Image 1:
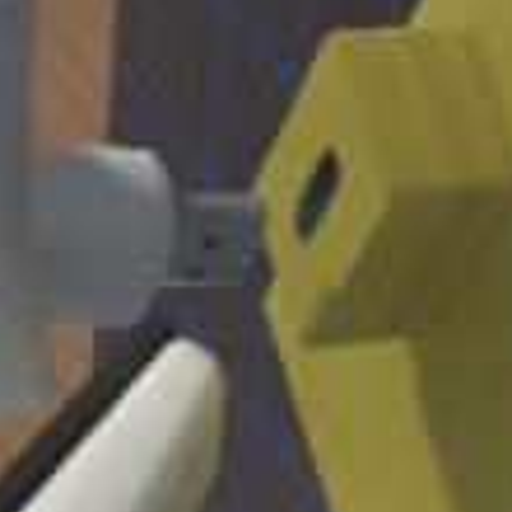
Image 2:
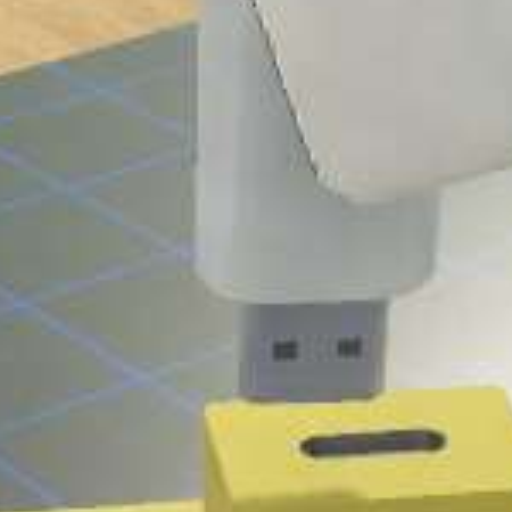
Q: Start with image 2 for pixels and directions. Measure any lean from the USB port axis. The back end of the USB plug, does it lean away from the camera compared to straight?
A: Yes

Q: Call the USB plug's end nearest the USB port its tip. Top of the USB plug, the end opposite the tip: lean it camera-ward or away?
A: Camera-ward

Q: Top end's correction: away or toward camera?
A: toward

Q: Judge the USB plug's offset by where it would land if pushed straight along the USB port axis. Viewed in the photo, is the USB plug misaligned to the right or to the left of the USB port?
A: Left

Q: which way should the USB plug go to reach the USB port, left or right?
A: right

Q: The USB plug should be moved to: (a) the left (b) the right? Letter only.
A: b

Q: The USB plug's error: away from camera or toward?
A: Toward the camera.

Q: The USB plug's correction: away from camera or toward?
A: Away from the camera.

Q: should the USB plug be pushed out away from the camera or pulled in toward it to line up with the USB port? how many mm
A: pushed out away from the camera, 1.3 mm
